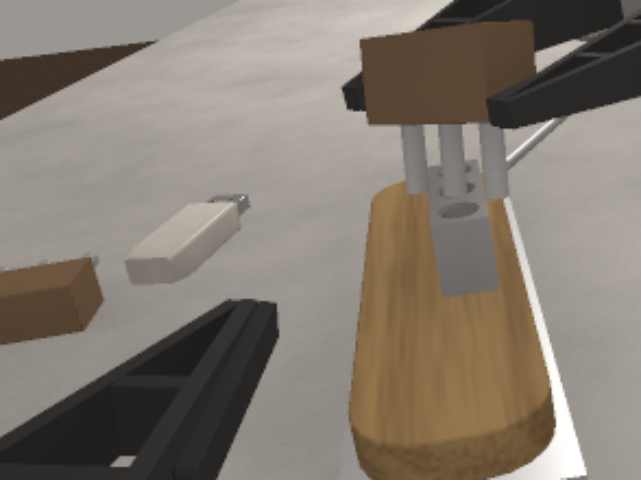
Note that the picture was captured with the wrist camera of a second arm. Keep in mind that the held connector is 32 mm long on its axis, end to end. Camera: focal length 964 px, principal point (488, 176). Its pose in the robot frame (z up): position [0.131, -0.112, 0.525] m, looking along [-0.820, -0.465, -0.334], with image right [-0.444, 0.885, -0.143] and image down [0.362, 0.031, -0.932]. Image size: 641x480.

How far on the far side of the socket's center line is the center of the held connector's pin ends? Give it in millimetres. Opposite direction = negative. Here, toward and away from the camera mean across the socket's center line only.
-9.2

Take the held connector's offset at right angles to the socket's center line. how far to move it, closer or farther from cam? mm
farther, 9.2 mm

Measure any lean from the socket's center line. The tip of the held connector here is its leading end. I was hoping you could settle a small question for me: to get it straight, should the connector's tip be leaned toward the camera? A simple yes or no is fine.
No

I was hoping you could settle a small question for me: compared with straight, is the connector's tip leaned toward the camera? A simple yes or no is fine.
Yes

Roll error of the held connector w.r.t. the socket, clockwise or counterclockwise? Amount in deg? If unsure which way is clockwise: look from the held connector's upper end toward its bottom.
40° counterclockwise

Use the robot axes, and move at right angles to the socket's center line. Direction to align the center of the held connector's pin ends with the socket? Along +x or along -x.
-x

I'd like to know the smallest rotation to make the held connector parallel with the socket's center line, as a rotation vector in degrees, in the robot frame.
[-3, 13, 0]

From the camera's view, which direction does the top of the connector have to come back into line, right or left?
Left

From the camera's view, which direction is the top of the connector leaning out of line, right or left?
Right

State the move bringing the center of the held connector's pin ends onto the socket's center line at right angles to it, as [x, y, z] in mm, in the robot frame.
[-7.9, -4.7, 0.0]

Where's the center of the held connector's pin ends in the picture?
(455, 194)

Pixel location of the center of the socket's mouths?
(455, 189)

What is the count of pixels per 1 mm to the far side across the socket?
1.6

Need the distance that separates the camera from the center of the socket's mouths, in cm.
20.1 cm

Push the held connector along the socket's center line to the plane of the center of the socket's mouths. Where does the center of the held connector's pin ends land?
(457, 205)
